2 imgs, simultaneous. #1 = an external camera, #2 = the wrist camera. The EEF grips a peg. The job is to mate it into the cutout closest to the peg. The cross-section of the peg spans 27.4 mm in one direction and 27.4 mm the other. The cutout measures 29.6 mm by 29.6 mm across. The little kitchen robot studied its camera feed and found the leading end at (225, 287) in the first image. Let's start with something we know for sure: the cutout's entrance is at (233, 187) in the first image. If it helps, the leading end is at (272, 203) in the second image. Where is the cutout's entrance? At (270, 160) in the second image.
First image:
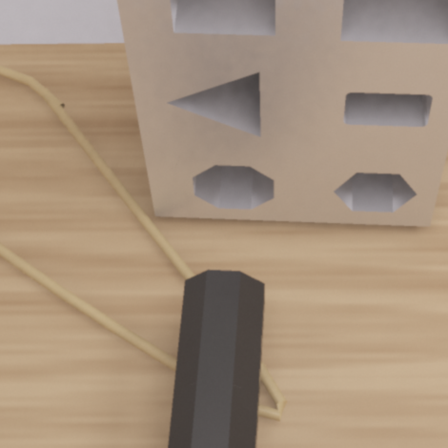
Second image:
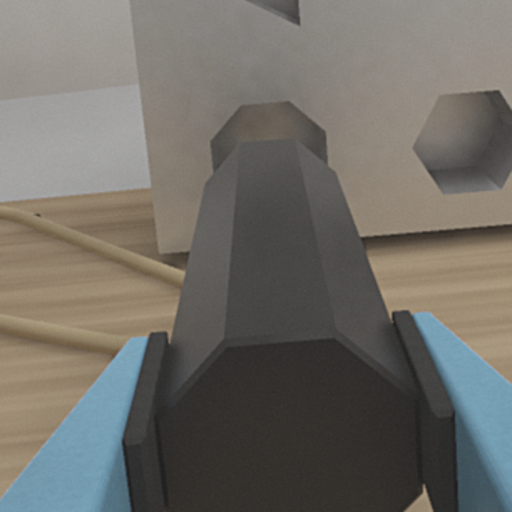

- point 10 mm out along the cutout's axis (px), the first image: (231, 211)
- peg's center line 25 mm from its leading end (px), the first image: (220, 354)
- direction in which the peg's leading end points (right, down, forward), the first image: [0.06, -0.84, 0.55]
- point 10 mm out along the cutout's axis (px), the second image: (270, 169)
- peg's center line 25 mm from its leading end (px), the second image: (275, 239)
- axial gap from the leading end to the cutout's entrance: 41.2 mm
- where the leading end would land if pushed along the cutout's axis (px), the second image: (268, 159)
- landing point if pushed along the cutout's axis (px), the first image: (232, 187)
